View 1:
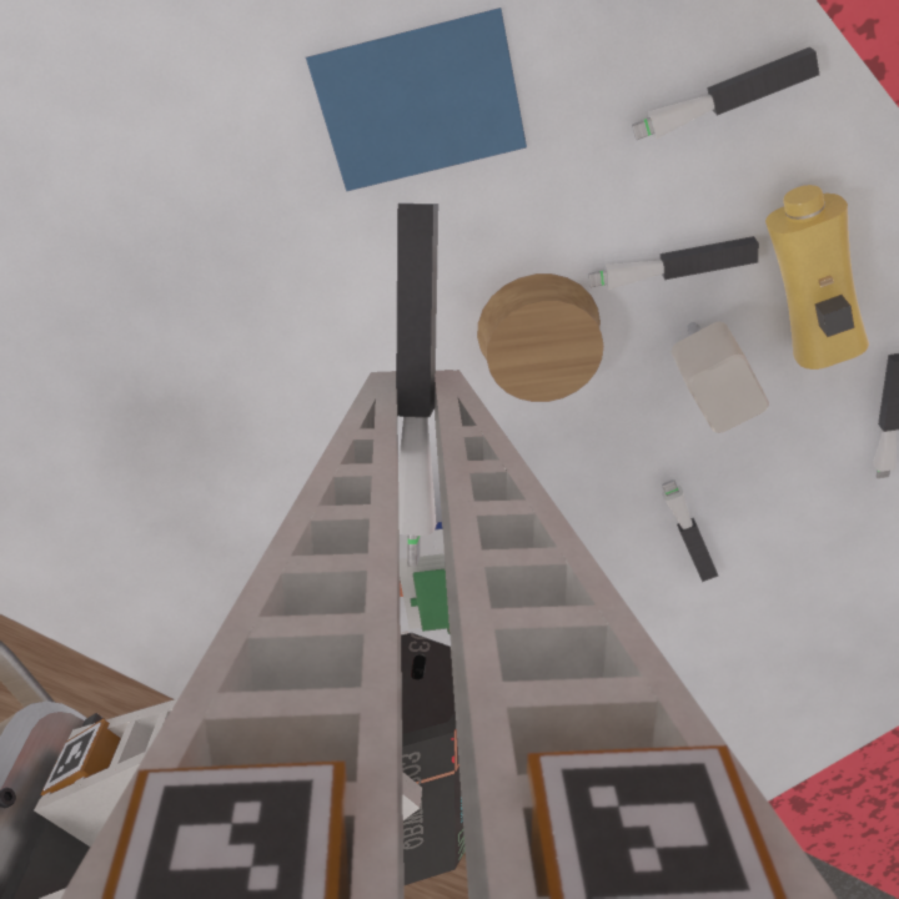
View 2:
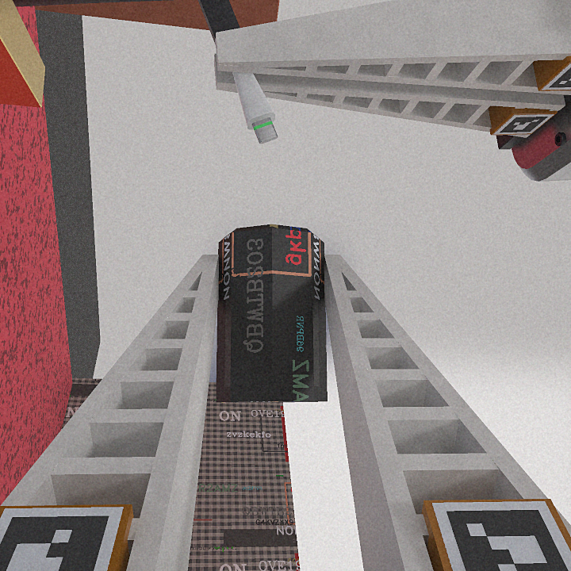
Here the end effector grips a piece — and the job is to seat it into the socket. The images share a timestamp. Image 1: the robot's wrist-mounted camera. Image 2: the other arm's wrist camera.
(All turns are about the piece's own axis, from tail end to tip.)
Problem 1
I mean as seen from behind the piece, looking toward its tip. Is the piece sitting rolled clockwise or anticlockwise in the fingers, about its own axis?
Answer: clockwise

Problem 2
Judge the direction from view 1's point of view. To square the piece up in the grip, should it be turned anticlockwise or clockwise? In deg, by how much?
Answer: 8° anticlockwise

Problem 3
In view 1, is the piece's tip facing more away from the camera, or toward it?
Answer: away
